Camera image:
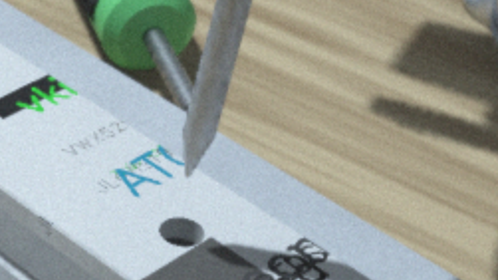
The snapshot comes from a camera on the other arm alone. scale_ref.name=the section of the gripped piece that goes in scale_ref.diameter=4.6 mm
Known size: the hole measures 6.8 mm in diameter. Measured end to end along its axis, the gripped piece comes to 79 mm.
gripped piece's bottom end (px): [187, 177]
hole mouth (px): [181, 231]
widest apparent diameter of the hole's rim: 46 px
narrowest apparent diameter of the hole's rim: 29 px
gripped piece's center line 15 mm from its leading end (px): [212, 80]
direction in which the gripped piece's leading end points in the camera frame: [-0.14, 0.84, 0.52]
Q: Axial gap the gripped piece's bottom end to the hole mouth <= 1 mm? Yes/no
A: no
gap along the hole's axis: 10.7 mm
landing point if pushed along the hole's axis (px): [177, 234]
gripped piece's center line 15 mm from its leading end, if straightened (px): [202, 89]
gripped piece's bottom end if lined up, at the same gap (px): [191, 174]
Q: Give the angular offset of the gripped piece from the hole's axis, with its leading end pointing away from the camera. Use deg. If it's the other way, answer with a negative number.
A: -11.6
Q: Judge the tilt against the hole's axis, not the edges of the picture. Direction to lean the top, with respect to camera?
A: Toward the camera.
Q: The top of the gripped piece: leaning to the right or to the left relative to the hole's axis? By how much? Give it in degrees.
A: right, 4.7 degrees
